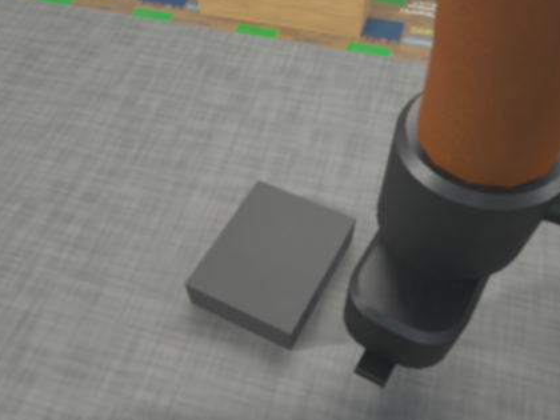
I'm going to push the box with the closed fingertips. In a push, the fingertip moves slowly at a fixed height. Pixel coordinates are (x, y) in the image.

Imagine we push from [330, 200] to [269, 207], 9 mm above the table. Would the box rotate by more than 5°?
Yes
